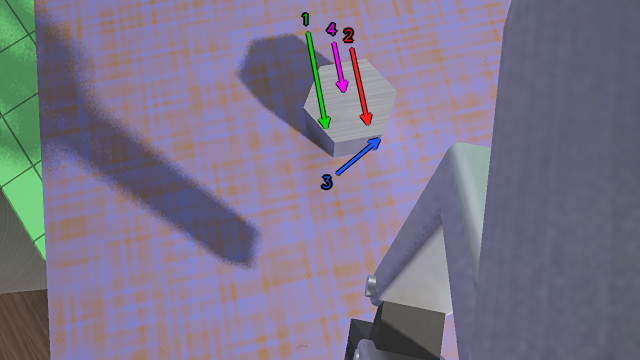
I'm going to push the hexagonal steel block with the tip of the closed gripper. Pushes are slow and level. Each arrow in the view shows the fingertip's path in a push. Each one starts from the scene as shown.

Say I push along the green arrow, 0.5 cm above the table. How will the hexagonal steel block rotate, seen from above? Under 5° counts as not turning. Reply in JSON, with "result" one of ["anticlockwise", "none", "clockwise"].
{"result": "anticlockwise"}

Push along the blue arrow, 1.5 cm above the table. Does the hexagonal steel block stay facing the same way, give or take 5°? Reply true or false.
false

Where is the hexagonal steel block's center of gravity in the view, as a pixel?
[348, 110]
